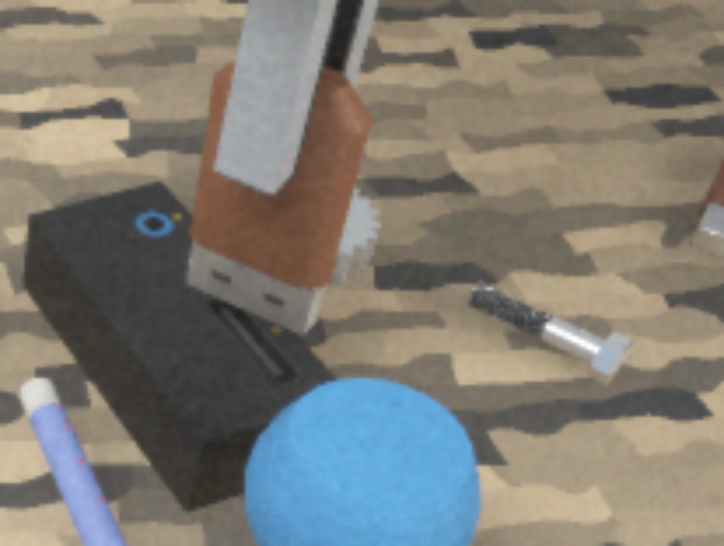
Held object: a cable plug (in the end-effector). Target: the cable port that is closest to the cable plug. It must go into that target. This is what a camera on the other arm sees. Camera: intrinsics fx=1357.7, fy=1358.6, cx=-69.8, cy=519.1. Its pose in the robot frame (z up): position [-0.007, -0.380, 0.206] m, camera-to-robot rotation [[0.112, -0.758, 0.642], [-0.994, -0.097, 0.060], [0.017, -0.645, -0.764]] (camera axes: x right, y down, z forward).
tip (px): (249, 302)
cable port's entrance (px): (251, 338)
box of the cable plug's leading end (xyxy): [185, 269, 316, 336]
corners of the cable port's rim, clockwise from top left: (205, 301), (229, 294), (300, 376), (275, 384)
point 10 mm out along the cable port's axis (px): (261, 300)
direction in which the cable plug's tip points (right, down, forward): [0.03, 0.62, 0.78]
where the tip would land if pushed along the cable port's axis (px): (241, 335)
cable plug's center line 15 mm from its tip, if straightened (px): (265, 241)

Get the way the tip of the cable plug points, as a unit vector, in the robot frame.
[0.04, -0.05, -1.00]

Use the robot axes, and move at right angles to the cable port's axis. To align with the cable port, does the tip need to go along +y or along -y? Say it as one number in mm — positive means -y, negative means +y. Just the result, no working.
2.0

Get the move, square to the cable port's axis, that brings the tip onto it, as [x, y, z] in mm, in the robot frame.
[-0.7, -2.0, 0.0]

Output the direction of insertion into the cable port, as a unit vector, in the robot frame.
[0.00, 0.00, -1.00]

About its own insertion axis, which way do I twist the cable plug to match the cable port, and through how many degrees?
Clockwise, through 30 degrees.

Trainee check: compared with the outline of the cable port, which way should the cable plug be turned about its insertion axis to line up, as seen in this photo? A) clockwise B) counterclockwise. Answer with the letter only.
A

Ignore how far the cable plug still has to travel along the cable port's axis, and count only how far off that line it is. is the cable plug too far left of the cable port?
yes

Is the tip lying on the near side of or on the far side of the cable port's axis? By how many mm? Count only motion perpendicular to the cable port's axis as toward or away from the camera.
0.2 mm to the far side

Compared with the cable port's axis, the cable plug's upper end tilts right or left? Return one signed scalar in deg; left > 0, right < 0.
2

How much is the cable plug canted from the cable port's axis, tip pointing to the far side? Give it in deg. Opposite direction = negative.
3

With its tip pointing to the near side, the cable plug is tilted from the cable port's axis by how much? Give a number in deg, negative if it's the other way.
-3
